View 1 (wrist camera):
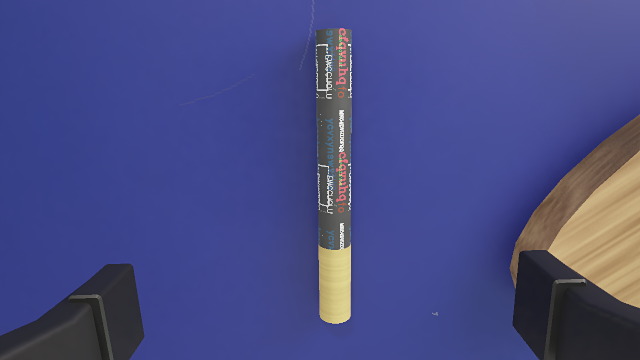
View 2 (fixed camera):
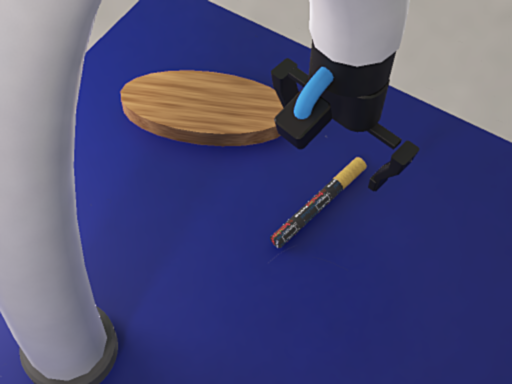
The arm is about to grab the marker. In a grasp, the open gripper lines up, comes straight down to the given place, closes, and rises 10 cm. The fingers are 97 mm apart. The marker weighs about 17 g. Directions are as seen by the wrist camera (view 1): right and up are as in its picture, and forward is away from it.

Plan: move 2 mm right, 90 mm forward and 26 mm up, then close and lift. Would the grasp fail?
No
